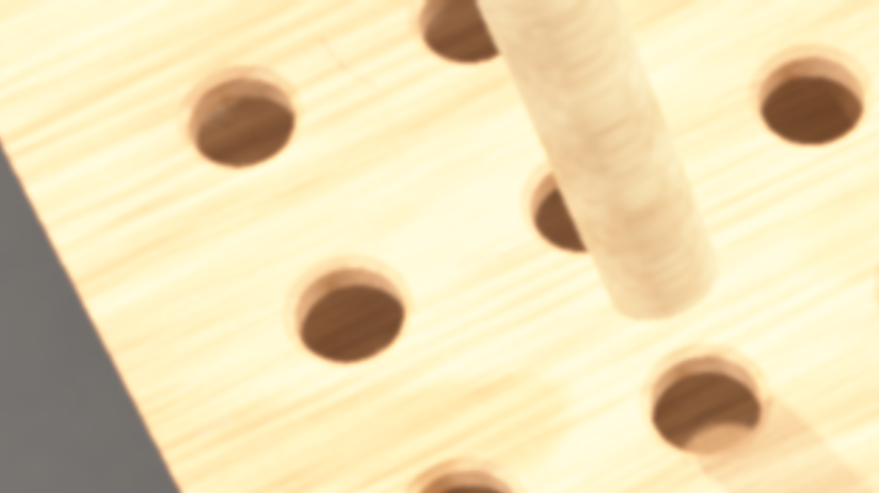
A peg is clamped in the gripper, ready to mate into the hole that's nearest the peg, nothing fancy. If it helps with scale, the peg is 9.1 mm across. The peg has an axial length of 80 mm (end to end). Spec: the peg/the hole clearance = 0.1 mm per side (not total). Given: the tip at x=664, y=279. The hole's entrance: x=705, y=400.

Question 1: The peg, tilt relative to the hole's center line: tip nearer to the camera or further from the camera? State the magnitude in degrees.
17° nearer
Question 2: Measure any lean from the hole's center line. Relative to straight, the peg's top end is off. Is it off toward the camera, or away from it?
away
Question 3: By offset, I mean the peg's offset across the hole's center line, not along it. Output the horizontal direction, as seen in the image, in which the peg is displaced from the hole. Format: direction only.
left
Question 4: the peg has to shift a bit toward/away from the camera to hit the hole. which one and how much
toward, 3 mm
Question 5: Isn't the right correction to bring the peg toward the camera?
Yes
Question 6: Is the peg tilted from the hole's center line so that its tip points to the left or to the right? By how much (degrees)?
13° right
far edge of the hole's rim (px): x=699, y=350
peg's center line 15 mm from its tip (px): x=601, y=128
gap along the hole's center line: 14 mm
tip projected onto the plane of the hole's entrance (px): x=675, y=370
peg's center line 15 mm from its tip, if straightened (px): x=650, y=164
